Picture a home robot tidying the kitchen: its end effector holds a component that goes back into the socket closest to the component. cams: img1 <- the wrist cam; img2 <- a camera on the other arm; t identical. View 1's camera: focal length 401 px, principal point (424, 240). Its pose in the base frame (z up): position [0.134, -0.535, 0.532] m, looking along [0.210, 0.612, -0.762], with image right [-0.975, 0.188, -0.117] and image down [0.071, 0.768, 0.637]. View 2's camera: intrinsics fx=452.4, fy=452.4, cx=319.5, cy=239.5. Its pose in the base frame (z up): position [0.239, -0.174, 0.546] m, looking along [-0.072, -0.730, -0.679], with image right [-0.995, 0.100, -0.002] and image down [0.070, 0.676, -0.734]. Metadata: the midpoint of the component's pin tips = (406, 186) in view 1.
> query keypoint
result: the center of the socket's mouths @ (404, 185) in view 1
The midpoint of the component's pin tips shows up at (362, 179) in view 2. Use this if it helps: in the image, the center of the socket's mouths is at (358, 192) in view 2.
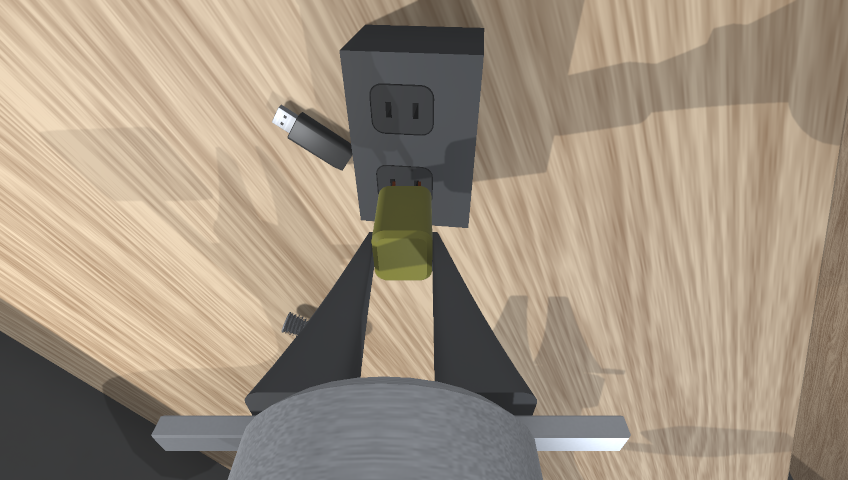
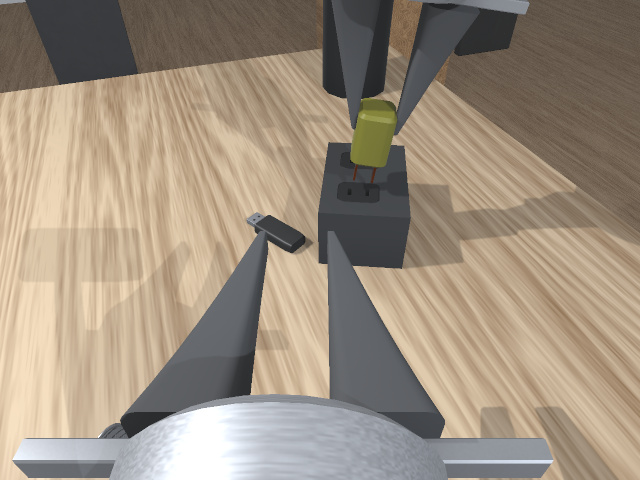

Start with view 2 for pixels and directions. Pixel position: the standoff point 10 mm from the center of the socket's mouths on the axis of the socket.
(359, 180)
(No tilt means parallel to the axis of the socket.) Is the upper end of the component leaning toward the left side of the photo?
No
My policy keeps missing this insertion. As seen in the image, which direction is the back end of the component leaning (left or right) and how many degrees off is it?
Right, 6.7 degrees
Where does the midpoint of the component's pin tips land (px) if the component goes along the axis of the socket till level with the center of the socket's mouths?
(362, 188)
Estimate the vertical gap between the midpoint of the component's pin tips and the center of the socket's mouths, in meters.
0.0078
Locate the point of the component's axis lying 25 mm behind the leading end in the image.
(369, 149)
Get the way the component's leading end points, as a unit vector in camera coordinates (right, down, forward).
[-0.11, 0.72, 0.69]
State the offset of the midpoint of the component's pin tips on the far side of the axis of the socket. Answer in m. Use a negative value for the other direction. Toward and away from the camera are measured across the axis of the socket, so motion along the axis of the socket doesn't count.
0.0048
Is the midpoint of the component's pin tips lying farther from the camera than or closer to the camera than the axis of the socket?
farther
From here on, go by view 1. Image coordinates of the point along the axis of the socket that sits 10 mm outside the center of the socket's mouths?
(401, 196)
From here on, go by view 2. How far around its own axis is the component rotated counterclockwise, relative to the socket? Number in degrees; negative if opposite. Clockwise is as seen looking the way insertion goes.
0.0
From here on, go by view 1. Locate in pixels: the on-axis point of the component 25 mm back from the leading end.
(405, 215)
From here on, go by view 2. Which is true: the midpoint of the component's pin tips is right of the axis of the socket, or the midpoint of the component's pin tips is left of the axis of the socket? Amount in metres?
0.0024 m right
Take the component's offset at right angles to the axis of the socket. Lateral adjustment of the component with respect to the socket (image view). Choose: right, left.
Left
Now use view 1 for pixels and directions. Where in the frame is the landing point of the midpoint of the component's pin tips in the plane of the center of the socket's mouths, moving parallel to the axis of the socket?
(409, 178)
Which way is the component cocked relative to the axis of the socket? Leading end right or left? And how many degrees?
6.6° left
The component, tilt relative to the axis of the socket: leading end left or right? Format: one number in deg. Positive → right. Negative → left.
-6.6
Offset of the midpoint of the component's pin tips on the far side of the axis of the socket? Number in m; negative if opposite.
-0.0052
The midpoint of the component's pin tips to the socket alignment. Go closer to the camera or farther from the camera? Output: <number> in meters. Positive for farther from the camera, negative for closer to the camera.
0.0052
